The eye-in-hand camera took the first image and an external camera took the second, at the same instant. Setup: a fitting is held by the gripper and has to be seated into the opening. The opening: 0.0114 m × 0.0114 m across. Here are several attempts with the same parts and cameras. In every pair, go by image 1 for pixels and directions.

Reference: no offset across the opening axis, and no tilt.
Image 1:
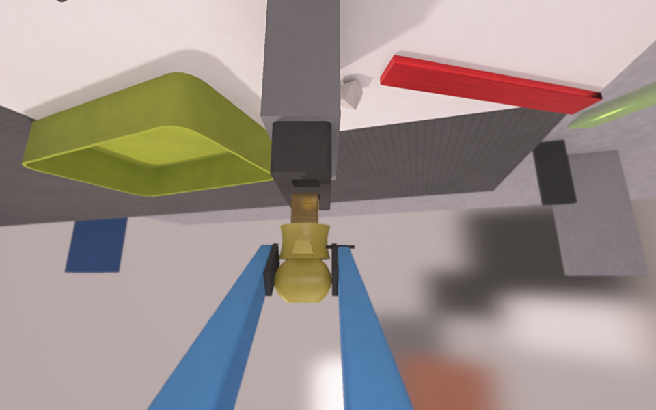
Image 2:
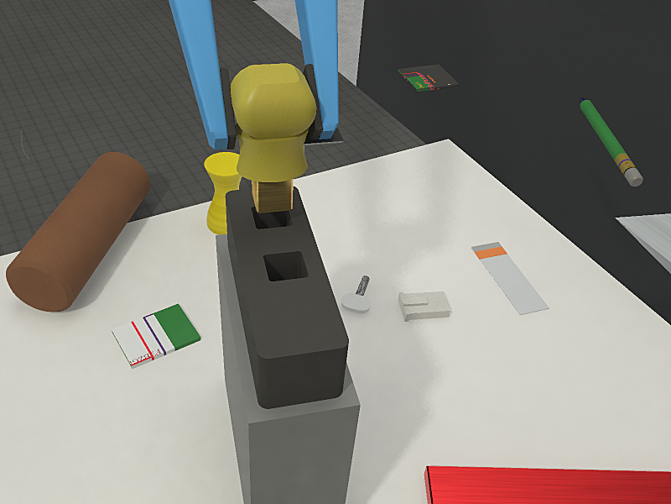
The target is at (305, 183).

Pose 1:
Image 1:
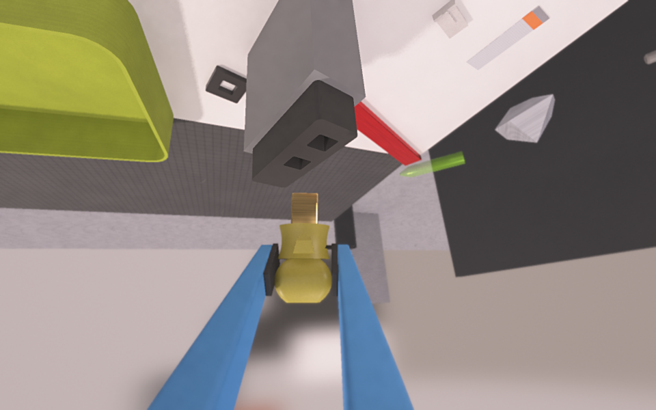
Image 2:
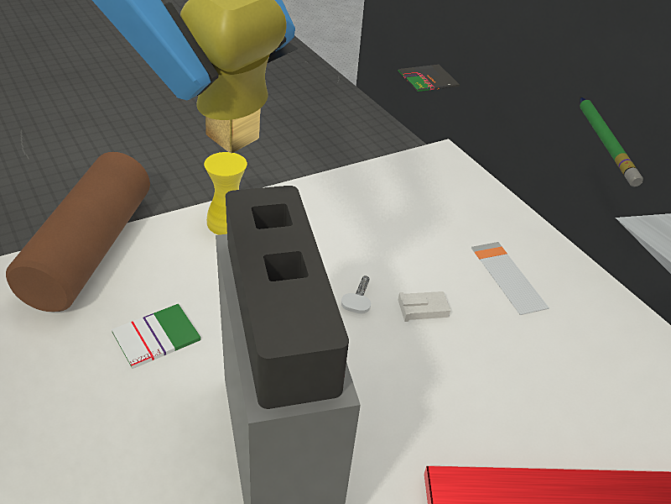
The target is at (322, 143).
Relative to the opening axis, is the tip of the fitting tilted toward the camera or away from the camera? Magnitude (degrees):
Toward, 7°
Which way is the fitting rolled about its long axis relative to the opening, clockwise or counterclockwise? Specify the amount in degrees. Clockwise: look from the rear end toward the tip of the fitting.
Counterclockwise, 34°
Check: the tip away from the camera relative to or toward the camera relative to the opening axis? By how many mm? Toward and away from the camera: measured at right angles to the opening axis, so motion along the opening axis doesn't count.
Toward, 6.5 mm
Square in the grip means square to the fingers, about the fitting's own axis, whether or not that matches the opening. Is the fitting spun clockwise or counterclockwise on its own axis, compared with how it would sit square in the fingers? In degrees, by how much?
Clockwise, 4°
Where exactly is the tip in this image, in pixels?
(305, 196)

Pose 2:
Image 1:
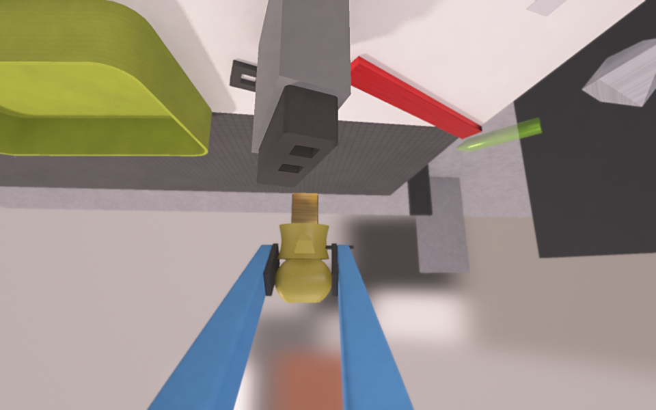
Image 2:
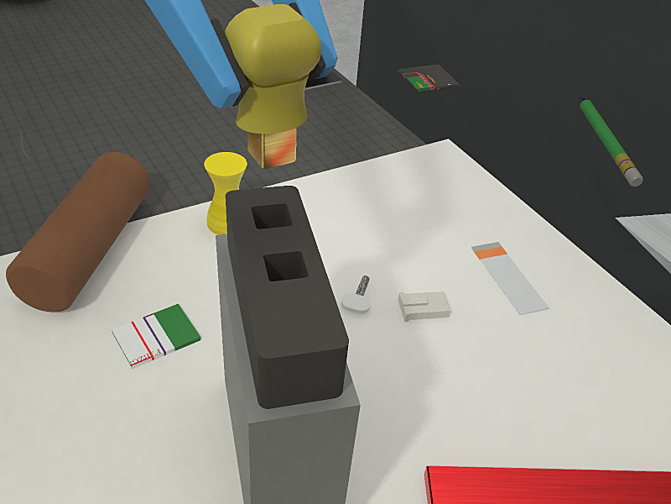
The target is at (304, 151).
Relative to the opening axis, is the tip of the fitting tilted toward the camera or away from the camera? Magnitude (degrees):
0°
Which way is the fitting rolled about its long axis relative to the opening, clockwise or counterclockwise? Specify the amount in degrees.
Counterclockwise, 16°
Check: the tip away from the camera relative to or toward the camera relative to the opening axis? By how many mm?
Toward, 1.6 mm
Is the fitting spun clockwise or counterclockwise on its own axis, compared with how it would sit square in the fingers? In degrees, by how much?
Clockwise, 7°
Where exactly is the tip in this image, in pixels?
(304, 196)
